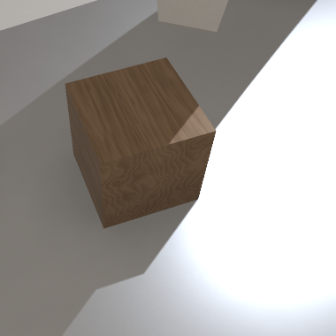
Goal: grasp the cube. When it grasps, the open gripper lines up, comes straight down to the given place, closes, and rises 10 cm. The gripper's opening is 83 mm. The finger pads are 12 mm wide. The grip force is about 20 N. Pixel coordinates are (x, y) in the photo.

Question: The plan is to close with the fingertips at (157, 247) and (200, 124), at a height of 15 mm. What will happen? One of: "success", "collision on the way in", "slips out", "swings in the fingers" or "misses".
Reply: slips out
